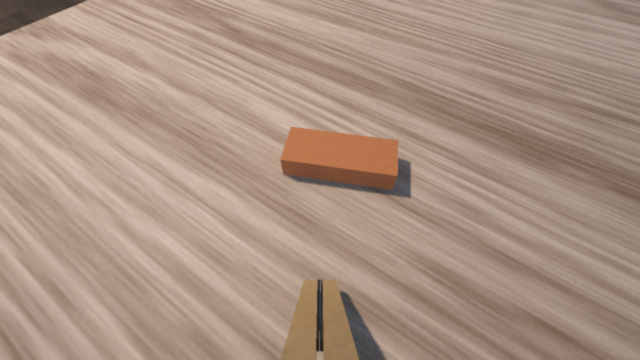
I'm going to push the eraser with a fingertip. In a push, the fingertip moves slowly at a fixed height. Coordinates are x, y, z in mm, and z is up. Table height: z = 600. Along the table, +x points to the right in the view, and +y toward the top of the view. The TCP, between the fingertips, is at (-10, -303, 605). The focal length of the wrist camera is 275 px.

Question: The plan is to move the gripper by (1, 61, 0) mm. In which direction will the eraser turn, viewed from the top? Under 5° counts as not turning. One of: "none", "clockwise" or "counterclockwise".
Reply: clockwise

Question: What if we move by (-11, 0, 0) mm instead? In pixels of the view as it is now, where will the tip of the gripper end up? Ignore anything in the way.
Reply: (291, 284)

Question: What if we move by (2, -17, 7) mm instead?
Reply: (325, 333)
